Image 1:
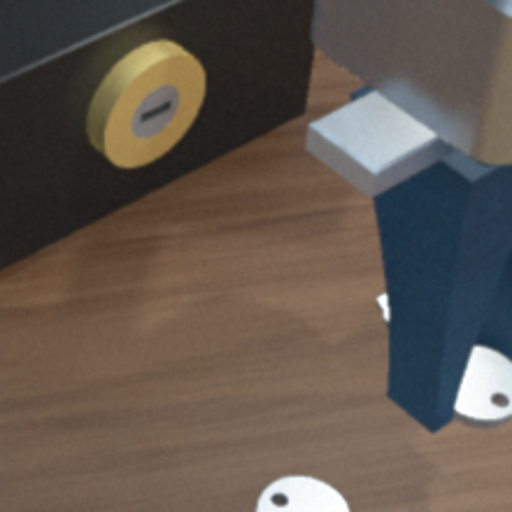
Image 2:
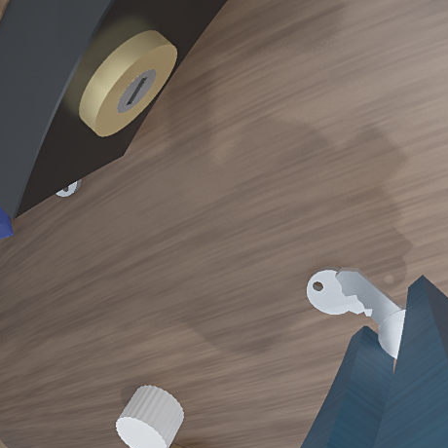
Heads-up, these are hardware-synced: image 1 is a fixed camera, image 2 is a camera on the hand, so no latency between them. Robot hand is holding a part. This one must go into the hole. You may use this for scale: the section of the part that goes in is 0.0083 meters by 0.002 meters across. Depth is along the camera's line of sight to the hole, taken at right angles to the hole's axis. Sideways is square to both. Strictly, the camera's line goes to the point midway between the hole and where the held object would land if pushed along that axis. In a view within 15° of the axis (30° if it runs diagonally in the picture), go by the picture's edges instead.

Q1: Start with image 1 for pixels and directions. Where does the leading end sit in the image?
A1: x=381, y=299

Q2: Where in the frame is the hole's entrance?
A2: x=155, y=111

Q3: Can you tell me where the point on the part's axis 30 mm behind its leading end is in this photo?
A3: x=485, y=393

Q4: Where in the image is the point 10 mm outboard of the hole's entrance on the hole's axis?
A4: x=184, y=135

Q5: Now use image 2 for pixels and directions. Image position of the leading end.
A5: x=338, y=272

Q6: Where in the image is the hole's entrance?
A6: x=136, y=91

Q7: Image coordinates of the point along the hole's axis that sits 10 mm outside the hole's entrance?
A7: x=162, y=114

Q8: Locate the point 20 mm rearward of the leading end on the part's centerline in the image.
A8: x=391, y=317

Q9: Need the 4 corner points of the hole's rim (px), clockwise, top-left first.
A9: x=142, y=78, x=147, y=76, x=131, y=103, x=125, y=105

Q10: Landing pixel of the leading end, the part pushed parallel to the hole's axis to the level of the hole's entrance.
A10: x=135, y=93

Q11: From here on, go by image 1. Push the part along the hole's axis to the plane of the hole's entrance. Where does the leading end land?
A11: x=152, y=113

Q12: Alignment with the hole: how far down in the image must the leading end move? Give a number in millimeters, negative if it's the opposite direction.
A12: -0.7

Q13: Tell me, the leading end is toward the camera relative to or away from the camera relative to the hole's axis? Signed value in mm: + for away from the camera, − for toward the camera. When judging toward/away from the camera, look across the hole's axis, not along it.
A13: -0.4

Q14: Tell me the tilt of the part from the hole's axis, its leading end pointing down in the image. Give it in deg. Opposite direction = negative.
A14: -2.6
